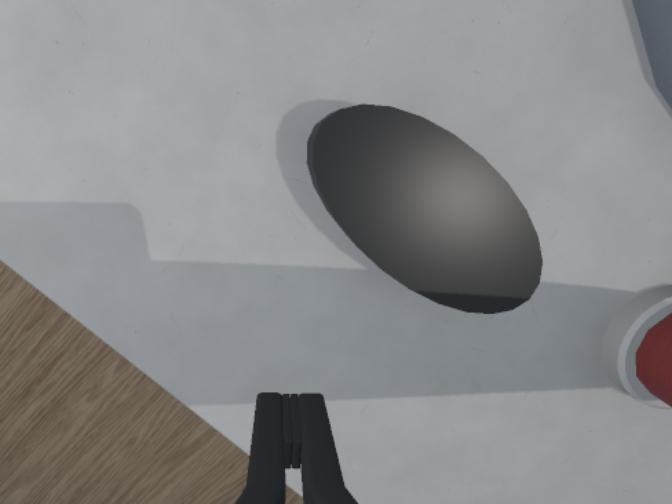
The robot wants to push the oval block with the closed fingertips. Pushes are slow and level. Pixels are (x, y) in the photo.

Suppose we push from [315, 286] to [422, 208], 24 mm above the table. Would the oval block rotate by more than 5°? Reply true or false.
false
